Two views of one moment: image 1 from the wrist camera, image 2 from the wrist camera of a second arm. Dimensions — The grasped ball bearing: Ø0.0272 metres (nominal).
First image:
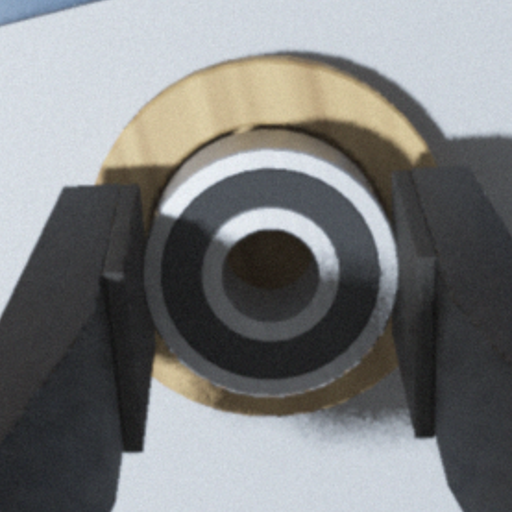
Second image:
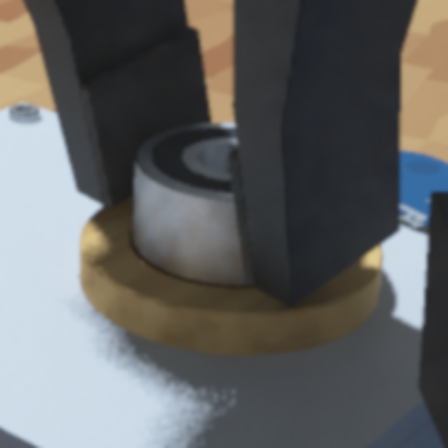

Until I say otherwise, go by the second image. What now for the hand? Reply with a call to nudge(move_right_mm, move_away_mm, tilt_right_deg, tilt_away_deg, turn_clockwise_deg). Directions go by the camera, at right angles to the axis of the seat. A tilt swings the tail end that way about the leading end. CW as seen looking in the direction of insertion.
nudge(0.1, 0.0, 0, 0, 0)
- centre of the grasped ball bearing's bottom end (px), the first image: [269, 246]
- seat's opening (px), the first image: [269, 245]
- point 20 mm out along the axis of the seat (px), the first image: [272, 295]
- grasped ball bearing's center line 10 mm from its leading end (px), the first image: [270, 269]
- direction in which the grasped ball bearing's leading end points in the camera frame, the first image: [-0.01, -0.20, 0.98]
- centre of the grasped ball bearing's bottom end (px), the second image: [229, 239]
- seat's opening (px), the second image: [230, 239]
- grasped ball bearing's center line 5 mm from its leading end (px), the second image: [231, 207]
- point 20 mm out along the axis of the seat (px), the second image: [238, 108]
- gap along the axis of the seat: 0.1 mm
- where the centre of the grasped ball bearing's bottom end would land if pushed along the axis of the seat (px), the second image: [229, 240]
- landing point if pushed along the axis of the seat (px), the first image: [269, 245]
